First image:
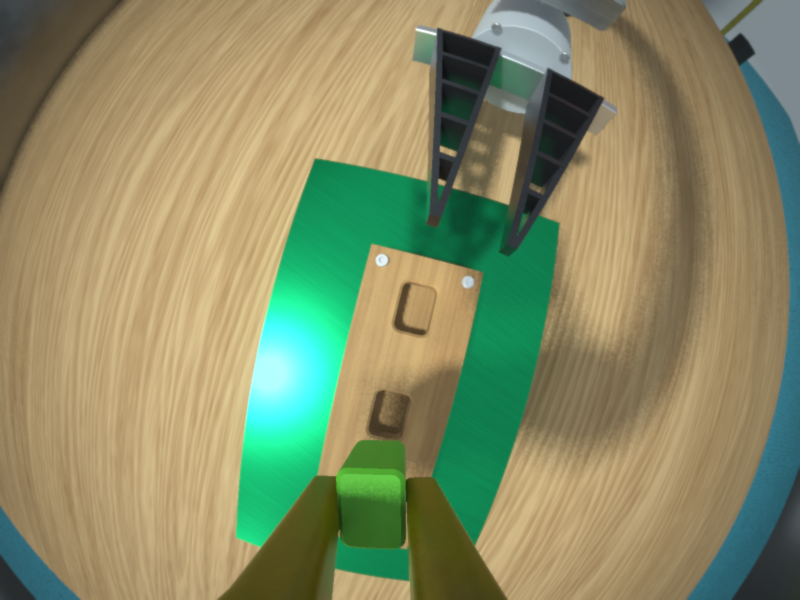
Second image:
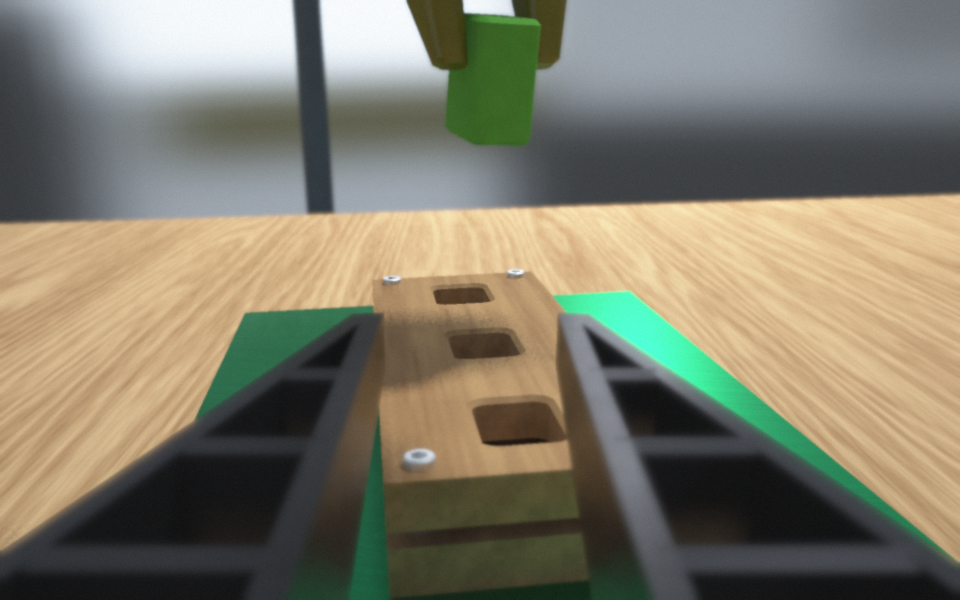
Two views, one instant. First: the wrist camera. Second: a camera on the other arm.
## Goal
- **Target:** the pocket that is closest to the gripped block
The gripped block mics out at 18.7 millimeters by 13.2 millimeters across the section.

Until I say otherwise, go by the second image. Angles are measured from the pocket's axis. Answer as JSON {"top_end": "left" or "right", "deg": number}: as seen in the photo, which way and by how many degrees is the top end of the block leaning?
{"top_end": "right", "deg": 5.7}
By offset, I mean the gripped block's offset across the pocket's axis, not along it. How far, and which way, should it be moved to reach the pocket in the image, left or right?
2 mm left
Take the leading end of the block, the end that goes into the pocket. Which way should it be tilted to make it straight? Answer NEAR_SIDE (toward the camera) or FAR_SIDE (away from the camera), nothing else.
NEAR_SIDE
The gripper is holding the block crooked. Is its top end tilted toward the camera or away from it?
toward
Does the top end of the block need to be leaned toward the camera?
No
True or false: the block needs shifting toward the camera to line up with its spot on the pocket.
True
